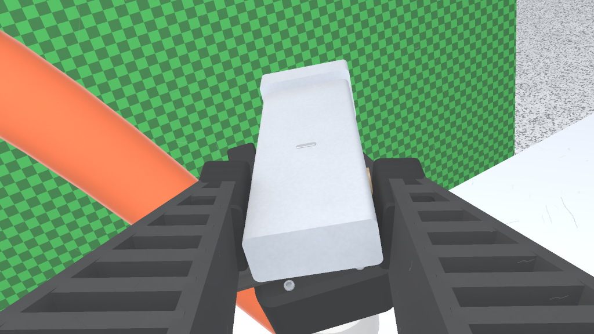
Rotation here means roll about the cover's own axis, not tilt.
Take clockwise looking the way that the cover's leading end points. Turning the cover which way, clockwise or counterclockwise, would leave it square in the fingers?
Clockwise
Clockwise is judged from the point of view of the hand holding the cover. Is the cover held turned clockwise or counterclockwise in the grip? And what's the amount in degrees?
Counterclockwise, 10°
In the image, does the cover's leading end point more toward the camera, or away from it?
Away
